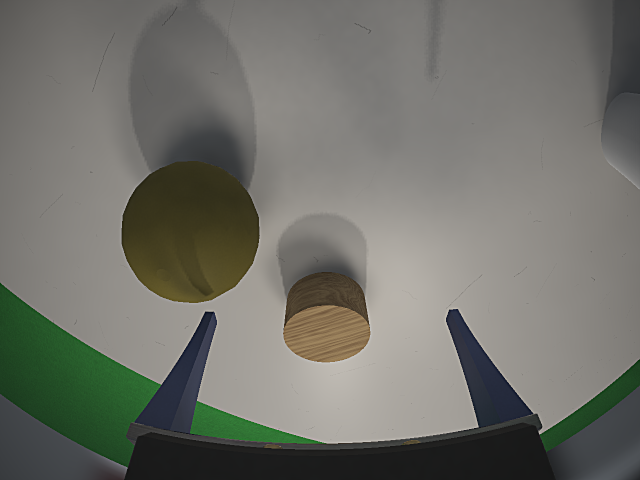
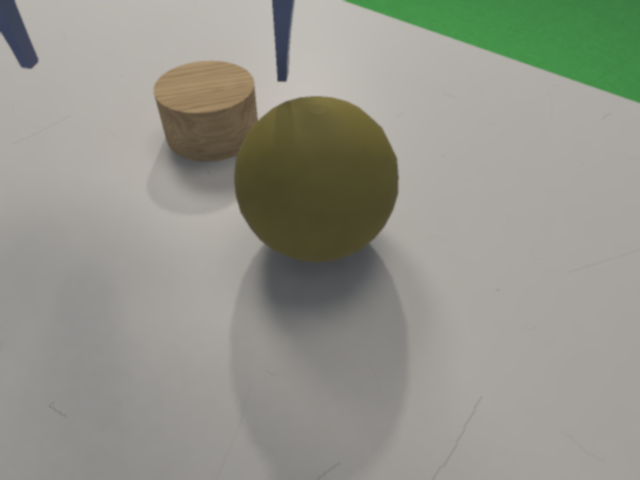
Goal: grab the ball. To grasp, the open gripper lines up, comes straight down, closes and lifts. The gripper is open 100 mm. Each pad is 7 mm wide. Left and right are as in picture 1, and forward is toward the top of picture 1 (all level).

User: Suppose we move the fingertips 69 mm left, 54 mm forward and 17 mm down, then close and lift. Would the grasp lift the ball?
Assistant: No.
